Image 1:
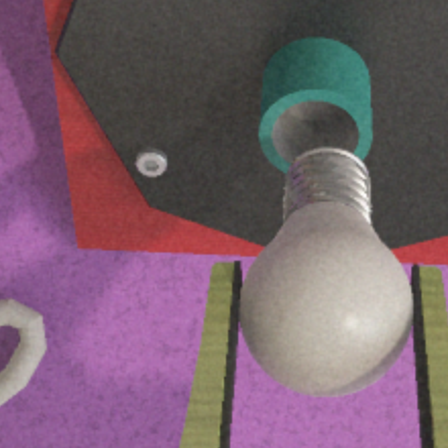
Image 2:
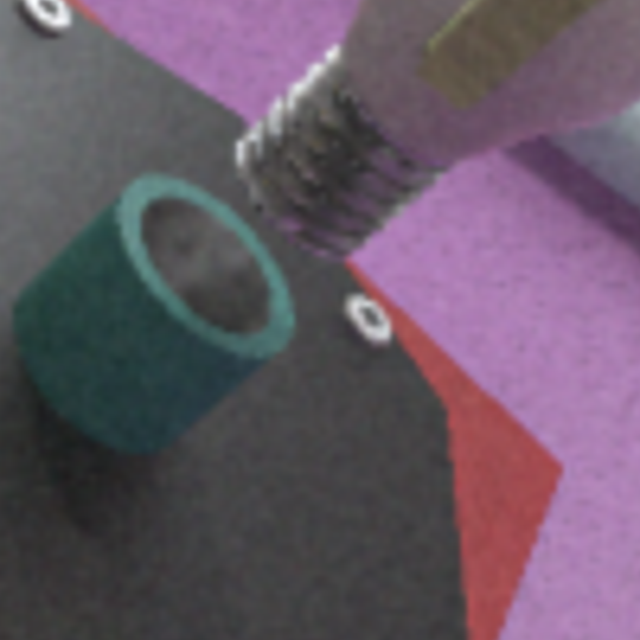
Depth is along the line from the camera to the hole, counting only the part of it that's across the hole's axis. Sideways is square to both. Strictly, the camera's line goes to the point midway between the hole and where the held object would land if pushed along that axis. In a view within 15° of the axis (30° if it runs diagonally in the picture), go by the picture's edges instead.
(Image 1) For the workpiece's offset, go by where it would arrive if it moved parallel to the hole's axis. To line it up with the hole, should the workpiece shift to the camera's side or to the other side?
the camera's side

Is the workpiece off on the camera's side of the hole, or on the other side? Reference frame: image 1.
the other side

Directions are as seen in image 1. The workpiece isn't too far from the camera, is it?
Yes, it is.

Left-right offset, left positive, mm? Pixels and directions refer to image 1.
-1.8 mm

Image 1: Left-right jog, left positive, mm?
1.8 mm
